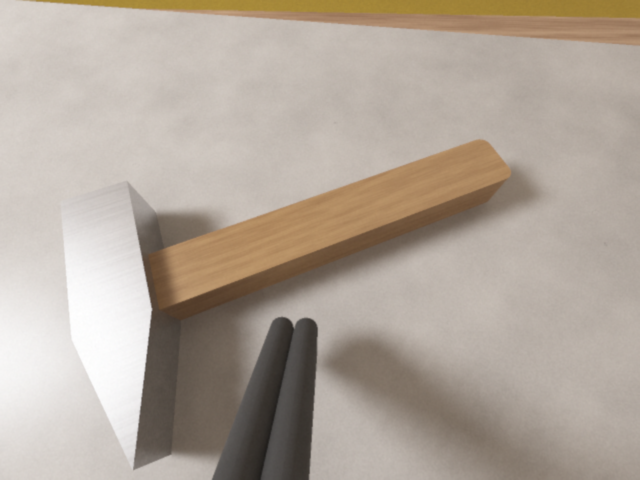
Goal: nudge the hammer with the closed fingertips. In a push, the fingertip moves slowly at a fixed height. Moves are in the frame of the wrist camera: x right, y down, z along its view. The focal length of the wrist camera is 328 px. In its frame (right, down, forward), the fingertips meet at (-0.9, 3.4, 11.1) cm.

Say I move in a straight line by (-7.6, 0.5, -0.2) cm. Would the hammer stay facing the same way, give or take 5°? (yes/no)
no

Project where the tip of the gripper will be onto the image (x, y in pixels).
(66, 356)

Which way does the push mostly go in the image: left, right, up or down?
left

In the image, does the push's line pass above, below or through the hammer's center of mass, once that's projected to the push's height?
Below it
